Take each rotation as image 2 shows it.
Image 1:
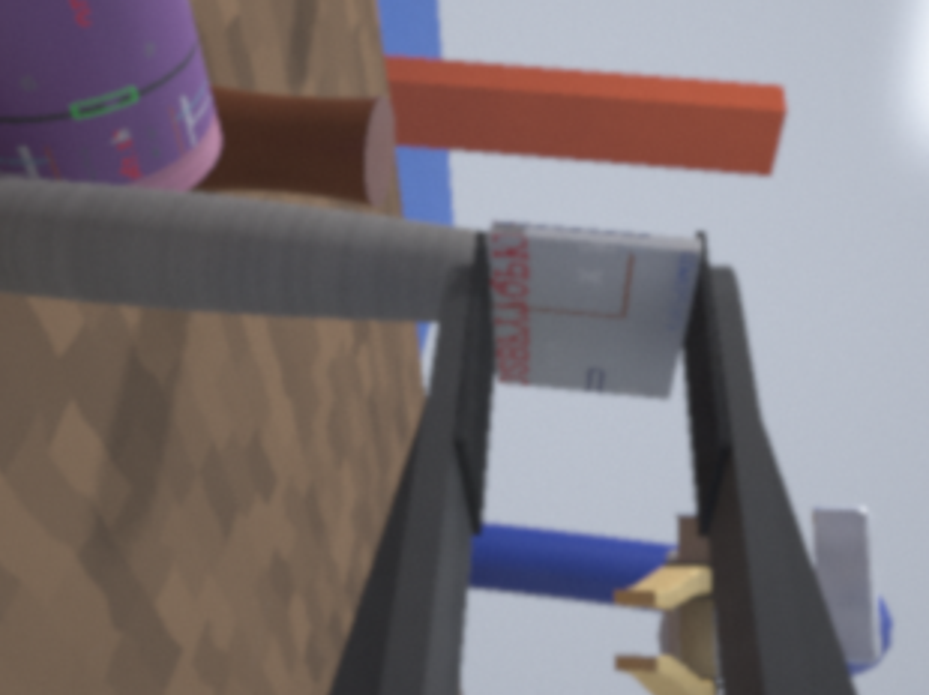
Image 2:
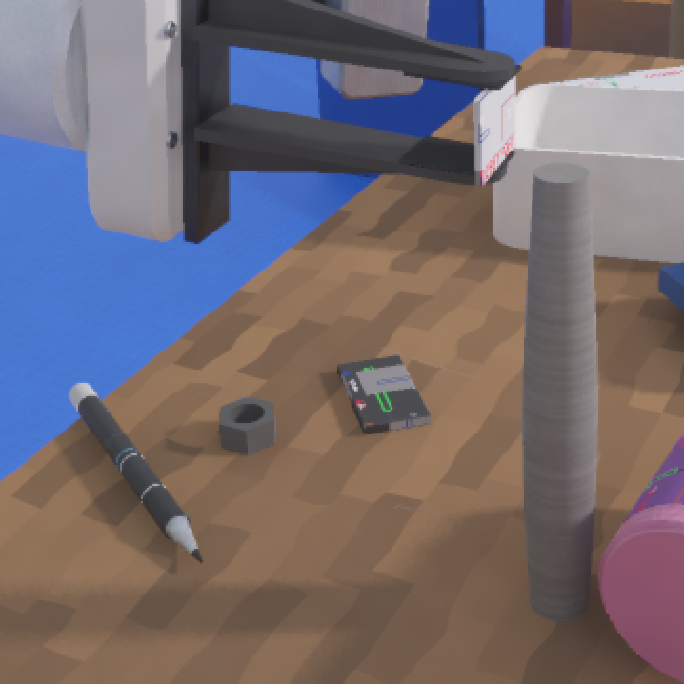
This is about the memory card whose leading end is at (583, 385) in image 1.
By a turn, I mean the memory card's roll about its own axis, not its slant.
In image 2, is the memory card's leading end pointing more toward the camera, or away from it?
Toward
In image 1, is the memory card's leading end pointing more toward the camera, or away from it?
Away
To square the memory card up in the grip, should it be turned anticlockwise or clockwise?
Clockwise
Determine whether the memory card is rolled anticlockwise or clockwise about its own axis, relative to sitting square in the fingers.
Anticlockwise
